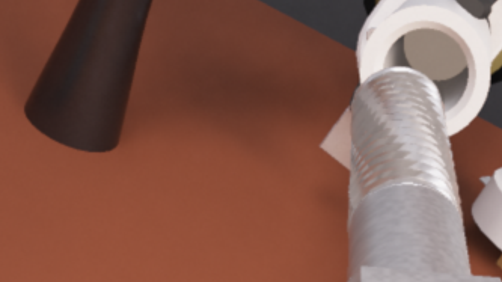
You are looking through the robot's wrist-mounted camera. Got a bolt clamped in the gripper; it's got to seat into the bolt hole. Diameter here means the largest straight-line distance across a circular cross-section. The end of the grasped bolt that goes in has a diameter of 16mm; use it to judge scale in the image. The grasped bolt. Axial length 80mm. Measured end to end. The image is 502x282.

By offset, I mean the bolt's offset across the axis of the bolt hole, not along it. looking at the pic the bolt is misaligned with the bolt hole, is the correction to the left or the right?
to the right
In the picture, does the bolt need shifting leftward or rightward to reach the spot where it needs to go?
It needs shifting rightward.
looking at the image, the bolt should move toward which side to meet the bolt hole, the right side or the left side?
the right side
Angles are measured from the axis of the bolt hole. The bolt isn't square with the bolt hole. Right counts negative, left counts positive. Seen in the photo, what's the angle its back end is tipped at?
-7.0°
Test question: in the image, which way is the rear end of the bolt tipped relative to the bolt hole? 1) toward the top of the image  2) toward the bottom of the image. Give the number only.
2
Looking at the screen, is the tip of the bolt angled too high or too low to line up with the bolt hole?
Too high
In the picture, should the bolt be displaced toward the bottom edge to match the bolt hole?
No
